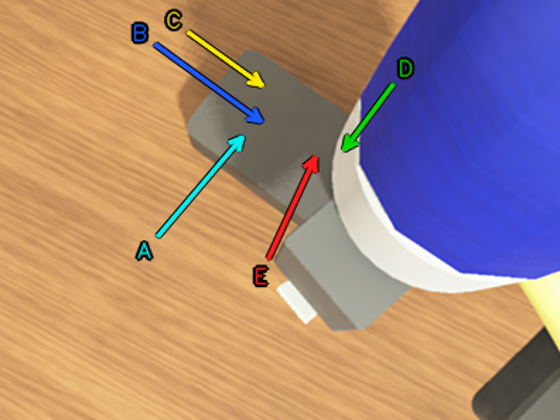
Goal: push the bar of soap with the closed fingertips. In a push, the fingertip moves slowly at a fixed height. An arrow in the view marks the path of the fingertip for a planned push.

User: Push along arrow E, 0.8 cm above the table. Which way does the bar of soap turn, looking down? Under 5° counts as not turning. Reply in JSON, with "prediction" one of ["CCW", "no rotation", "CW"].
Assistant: {"prediction": "CCW"}

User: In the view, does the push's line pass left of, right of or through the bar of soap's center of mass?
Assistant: Right of it

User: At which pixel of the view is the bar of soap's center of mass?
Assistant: (283, 142)

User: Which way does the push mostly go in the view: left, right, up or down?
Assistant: up

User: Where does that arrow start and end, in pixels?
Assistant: From (268, 257) to (314, 158)
